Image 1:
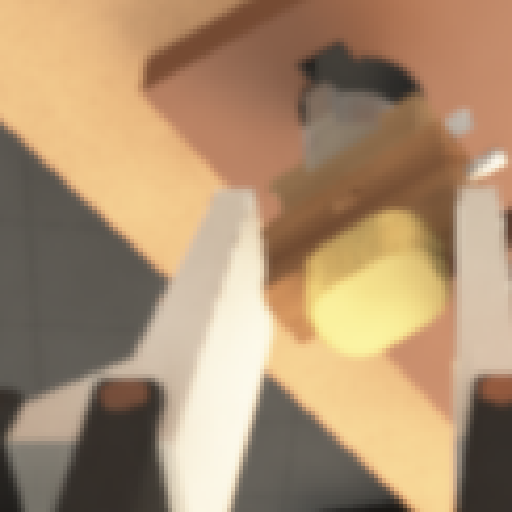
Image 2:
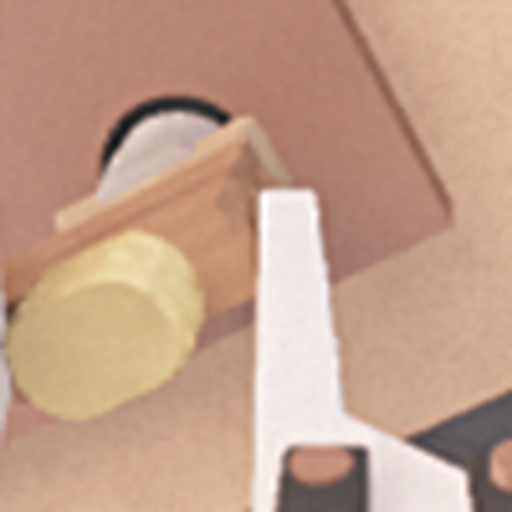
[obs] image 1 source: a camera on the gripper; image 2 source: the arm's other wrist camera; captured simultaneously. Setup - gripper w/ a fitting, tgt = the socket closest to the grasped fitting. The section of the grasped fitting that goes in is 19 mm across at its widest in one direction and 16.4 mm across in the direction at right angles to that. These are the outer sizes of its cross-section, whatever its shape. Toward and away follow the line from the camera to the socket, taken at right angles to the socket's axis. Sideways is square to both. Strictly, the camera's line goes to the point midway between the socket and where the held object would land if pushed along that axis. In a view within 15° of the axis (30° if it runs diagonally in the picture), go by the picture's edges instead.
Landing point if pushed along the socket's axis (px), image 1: (354, 117)
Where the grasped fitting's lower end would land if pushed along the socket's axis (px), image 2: (191, 164)
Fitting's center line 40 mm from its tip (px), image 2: (105, 325)
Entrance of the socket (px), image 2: (180, 175)
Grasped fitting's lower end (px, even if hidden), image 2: (185, 175)
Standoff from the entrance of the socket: 4.9 mm
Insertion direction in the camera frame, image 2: [0.07, -0.35, 0.94]
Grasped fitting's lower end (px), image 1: (355, 135)
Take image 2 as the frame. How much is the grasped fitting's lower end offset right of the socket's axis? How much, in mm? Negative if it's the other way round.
0.5
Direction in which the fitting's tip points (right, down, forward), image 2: [0.10, -0.45, 0.89]
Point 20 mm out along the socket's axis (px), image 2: (150, 222)
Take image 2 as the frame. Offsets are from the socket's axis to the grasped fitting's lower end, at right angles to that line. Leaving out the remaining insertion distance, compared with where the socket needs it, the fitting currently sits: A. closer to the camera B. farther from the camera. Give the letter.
A
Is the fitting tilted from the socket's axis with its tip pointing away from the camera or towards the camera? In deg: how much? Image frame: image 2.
Towards, 7°
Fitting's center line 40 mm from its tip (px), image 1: (376, 281)
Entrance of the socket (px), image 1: (363, 109)
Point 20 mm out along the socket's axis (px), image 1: (369, 186)
